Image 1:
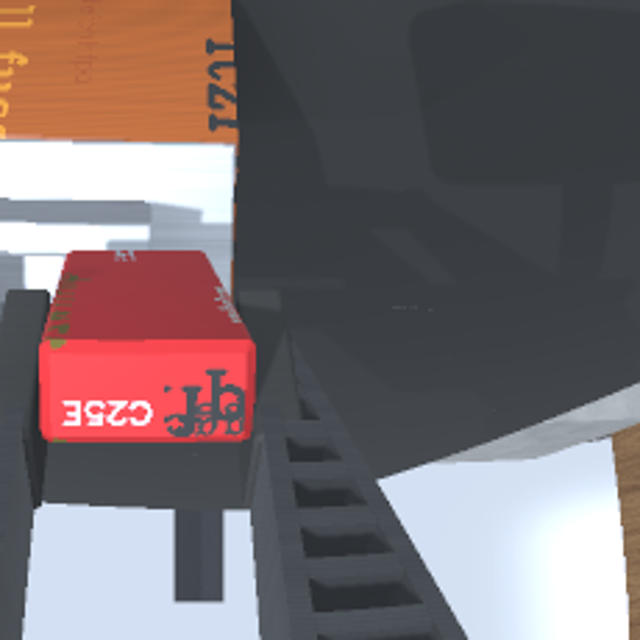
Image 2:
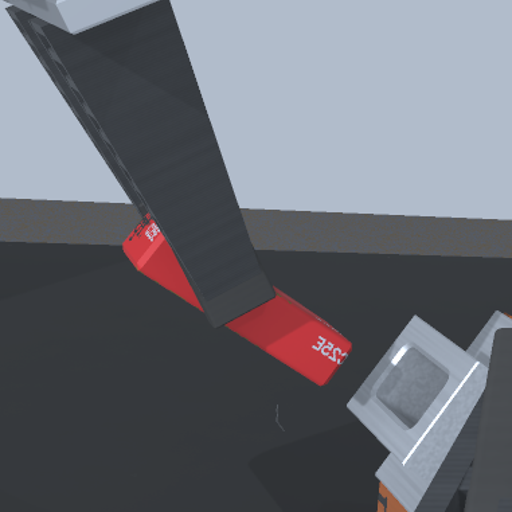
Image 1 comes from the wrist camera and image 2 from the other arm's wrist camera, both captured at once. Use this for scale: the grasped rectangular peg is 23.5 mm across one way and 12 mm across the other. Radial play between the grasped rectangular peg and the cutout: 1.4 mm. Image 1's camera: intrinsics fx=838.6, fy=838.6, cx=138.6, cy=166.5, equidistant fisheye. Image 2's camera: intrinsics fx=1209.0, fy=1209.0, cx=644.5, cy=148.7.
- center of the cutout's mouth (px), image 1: [44, 296]
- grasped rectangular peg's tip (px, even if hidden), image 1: [136, 284]
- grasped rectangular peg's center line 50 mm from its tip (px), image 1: [147, 389]
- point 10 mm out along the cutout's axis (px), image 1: [37, 311]
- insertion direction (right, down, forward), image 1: [0.01, -0.11, 0.99]
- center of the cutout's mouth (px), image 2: [408, 384]
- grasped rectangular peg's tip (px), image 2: [326, 354]
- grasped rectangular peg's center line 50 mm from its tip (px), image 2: [152, 241]
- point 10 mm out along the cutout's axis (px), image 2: [377, 362]
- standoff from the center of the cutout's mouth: 14 mm
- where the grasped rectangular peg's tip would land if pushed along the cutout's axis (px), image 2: [368, 382]
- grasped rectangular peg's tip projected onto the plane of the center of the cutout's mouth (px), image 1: [136, 266]
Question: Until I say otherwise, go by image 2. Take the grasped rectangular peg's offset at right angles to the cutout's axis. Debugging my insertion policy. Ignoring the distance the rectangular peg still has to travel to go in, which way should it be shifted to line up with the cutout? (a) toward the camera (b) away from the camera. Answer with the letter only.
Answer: a
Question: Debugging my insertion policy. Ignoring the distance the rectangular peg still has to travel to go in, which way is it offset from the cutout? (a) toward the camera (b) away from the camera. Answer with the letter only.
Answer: b
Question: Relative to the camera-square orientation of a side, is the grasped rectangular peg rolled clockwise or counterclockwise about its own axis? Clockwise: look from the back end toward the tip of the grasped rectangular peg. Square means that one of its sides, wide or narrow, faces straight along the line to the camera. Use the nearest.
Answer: clockwise
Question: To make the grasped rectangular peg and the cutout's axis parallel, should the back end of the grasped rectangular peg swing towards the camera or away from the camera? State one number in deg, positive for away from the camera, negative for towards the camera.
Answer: -2.1
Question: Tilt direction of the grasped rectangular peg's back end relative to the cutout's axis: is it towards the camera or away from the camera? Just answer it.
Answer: away
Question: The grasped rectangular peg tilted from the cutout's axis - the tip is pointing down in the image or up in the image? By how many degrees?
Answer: up, 0.9°
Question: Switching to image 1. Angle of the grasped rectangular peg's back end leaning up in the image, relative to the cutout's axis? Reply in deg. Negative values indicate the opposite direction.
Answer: +1.0
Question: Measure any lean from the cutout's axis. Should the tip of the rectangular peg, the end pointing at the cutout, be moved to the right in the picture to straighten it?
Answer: Yes
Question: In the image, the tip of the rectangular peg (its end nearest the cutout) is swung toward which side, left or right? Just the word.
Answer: left
